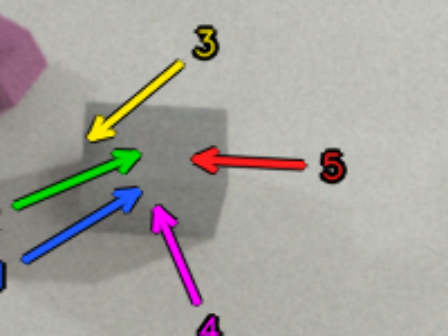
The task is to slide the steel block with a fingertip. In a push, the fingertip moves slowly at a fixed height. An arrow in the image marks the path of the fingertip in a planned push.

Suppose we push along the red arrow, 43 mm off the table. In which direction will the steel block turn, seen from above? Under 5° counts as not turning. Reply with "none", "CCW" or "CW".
none
